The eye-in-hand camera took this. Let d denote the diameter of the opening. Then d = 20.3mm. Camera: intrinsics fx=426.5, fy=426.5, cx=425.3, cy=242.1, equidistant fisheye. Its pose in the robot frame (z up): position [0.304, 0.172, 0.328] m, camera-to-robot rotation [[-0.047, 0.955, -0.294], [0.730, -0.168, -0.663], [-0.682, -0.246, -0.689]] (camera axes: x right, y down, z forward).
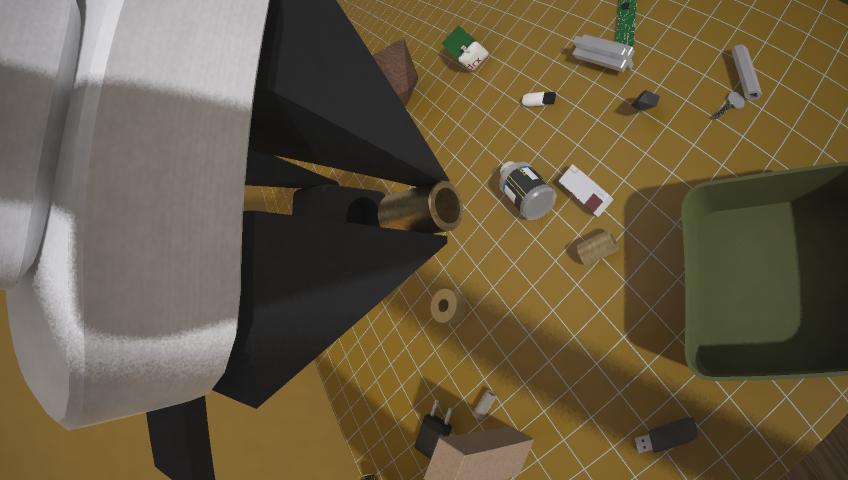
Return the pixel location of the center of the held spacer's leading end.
[395, 216]
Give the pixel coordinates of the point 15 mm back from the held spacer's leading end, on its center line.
[420, 211]
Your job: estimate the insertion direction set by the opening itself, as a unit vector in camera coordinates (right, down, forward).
[-0.71, -0.02, 0.70]
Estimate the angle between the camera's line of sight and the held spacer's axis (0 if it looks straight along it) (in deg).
42
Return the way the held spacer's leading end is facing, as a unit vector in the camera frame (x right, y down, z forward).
[-0.70, 0.09, 0.71]
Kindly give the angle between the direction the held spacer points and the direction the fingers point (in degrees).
71
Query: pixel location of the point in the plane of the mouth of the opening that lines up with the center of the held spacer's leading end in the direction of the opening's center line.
[360, 217]
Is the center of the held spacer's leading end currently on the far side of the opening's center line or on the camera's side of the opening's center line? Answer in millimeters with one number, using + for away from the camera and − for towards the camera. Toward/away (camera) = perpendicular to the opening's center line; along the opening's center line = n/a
-2
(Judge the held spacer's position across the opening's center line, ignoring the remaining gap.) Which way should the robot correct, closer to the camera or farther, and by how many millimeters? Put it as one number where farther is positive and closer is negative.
+2 mm
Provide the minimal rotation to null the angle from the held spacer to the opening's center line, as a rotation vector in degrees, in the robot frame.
[-2, 0, -6]
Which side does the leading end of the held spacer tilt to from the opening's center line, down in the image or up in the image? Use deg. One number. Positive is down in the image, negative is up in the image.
6
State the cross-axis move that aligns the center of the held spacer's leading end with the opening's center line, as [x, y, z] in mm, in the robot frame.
[-0.3, 0.0, -2.3]
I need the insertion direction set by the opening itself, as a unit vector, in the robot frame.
[-0.19, -0.98, 0.01]
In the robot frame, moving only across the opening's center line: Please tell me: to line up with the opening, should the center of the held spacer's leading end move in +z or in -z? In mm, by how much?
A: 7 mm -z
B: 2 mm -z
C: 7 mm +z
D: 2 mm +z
B
